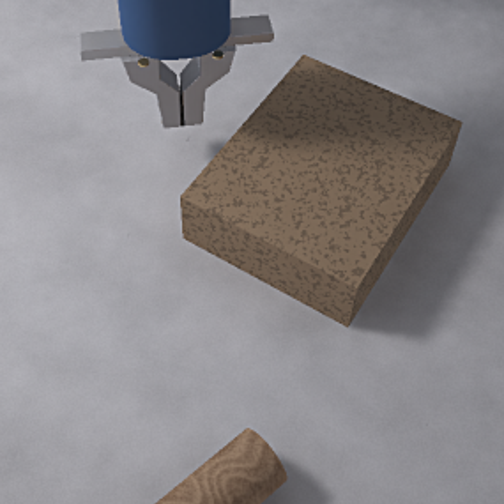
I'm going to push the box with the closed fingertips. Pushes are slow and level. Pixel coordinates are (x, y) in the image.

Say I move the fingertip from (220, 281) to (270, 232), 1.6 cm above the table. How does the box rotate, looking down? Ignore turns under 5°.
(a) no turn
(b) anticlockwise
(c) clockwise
a
